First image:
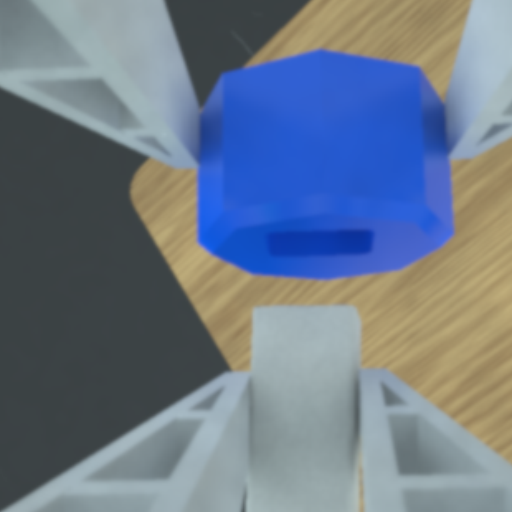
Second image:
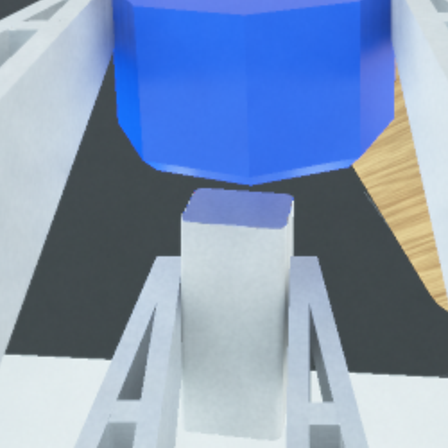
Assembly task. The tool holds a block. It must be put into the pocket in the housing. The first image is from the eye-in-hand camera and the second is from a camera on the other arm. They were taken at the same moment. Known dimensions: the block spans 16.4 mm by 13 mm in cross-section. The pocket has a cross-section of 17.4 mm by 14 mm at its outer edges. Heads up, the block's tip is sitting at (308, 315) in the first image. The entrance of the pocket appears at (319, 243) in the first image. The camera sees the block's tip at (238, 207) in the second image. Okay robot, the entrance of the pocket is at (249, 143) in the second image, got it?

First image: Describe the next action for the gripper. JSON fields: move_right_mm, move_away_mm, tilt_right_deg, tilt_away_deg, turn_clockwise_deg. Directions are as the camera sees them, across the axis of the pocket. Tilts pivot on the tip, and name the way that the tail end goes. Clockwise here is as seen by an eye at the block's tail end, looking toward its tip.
{"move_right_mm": 2.1, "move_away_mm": -2.0, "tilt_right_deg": 3, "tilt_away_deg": 1, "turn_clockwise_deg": 6}

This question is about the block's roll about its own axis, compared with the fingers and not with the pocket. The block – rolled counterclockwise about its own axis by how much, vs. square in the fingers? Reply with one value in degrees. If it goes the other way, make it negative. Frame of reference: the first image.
5
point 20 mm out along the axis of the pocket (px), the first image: (322, 365)
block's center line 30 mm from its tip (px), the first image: (304, 502)
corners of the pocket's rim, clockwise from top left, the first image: (263, 232), (375, 228), (371, 254), (269, 257)
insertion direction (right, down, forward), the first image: [-0.02, -0.98, 0.18]
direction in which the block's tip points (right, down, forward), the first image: [0.03, -0.98, 0.20]
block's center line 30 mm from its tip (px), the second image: (236, 378)
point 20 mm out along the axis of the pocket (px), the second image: (253, 263)
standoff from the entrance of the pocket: 11.4 mm
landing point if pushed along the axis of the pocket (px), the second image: (236, 139)
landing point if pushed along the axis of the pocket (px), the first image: (307, 247)
